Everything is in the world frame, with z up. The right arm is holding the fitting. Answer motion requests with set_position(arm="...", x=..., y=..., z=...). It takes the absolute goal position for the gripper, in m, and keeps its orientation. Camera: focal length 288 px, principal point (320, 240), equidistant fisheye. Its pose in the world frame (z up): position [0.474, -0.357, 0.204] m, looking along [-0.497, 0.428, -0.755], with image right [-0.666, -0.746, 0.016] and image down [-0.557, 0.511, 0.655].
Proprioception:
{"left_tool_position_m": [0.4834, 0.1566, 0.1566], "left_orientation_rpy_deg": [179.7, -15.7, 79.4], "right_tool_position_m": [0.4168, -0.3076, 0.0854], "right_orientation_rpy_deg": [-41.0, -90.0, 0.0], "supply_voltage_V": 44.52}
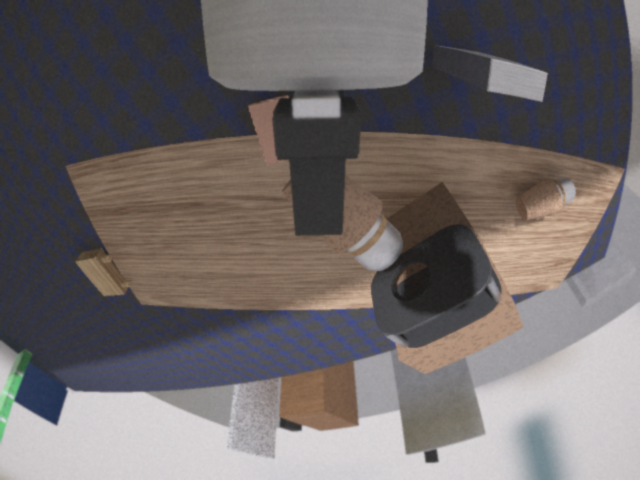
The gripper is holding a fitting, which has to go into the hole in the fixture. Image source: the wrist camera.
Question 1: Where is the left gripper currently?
[0.4834, 0.1566, 0.1566]
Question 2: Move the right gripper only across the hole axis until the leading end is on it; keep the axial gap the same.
set_position(arm="right", x=0.4168, y=-0.3076, z=0.0886)
